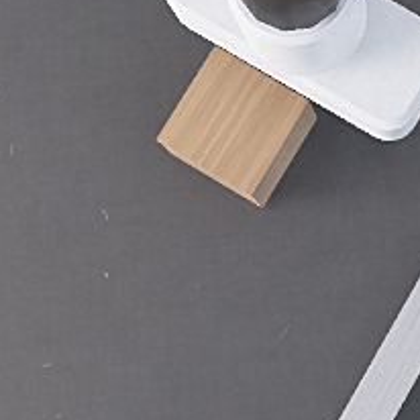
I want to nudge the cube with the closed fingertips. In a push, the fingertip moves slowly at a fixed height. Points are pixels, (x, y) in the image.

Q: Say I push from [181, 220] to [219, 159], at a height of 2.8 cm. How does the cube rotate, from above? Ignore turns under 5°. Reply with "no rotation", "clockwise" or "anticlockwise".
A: no rotation
